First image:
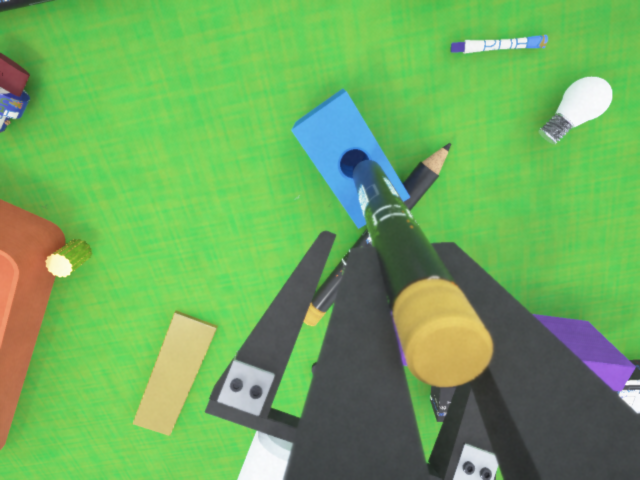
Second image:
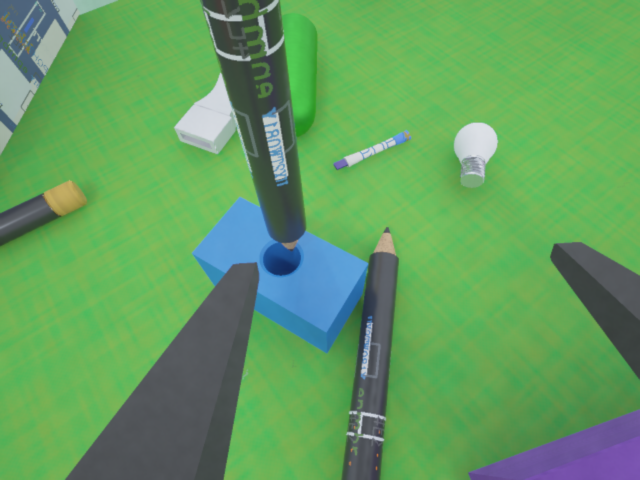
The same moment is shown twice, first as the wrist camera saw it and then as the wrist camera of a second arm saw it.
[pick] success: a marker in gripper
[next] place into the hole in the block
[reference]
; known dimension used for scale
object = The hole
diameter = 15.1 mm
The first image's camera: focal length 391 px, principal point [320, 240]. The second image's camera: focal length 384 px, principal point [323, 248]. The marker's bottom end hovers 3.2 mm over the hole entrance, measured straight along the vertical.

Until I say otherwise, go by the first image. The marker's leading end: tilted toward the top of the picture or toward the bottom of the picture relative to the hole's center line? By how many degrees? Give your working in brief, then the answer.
Leading end at [364, 167]
50 mm back along its center line: [377, 195]
If it were straight, that would be at [376, 197]
The difference has a component of 2.6 px toward the top of the picture
At about 2.55 px/mm, that's 2.6 / 2.55 = 1.0 mm
Its rear end leans asin(1.0 / 50) = 1° that way, so its leading end points toward the bottom of the picture
Answer: down, 1°

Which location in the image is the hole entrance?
[355, 164]

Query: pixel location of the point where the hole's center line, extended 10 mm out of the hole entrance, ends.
[356, 169]

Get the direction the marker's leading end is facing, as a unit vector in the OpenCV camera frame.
[0.01, -0.38, 0.92]

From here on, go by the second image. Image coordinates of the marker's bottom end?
[291, 249]

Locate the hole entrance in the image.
[281, 256]

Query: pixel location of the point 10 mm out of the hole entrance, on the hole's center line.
[278, 244]

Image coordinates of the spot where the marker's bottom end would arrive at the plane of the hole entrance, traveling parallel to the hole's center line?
[292, 253]

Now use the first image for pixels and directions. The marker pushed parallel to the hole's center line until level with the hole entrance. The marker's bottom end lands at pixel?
[363, 165]

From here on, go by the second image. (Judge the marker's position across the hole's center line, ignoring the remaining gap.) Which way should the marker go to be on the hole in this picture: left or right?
left

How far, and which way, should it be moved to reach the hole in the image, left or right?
4.4 mm left
